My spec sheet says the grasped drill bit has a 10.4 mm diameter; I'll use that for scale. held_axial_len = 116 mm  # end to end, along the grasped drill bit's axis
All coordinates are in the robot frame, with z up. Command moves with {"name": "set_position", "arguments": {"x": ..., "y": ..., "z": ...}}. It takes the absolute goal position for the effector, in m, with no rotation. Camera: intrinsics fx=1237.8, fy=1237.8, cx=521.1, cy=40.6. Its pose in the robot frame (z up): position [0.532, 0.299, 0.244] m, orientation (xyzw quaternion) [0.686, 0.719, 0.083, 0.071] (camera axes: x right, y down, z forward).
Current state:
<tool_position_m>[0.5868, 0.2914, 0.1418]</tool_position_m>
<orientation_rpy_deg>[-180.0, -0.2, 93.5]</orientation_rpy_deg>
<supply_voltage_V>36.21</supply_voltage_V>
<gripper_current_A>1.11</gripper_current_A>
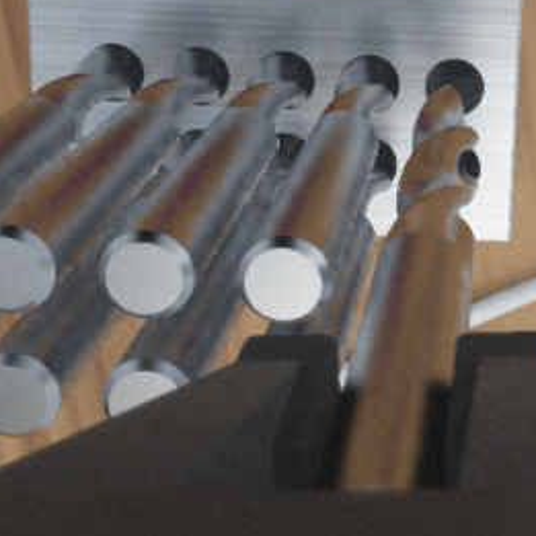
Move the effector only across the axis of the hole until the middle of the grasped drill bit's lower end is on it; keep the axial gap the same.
{"name": "set_position", "arguments": {"x": 0.5869, "y": 0.2915, "z": 0.1418}}
